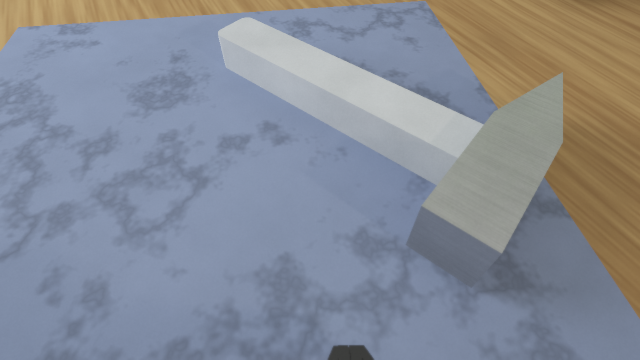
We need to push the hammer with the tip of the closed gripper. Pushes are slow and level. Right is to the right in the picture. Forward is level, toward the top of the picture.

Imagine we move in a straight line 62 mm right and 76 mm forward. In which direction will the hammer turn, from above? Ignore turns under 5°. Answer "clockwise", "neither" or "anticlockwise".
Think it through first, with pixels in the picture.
The push goes from (348, 358) to (474, 178).
In the picture, it goes mostly up.
The center of mass is at (479, 165). Projected to the push's height, it's at (474, 173).
The push's line passes through the center of mass.
Pushing up, through the center of mass, slides it with almost no turn.
Answer: neither

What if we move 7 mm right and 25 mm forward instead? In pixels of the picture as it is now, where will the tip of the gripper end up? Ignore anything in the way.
(364, 284)
